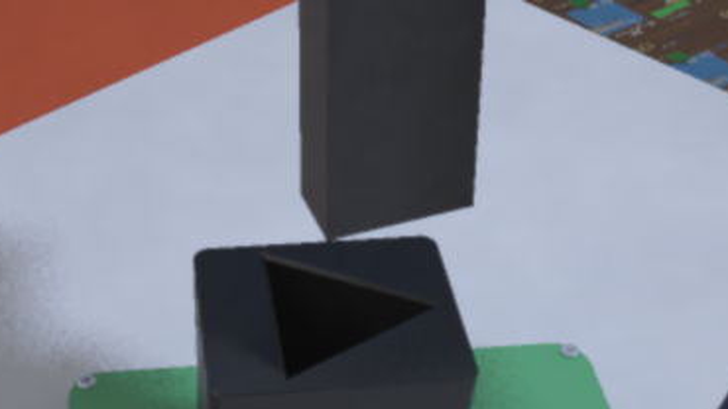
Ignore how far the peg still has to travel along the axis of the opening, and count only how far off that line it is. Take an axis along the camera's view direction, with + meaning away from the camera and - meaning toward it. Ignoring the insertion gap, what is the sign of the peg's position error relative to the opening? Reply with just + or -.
+
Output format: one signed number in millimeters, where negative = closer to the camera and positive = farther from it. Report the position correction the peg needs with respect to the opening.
-3.5
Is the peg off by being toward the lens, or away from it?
Away from the lens, 3.5 mm.
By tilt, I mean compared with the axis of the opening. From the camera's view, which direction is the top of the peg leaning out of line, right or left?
Left
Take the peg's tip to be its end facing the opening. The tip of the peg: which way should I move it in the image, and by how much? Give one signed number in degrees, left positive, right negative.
4°
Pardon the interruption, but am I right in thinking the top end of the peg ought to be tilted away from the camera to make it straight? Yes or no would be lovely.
No
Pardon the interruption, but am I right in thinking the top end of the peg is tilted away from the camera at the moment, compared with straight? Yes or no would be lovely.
Yes
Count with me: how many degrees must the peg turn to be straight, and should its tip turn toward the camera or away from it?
21 degrees, away from the camera.
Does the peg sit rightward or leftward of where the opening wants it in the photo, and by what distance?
Rightward, 6.3 mm
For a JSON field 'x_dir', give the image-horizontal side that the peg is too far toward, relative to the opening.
right
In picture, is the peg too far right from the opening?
Yes
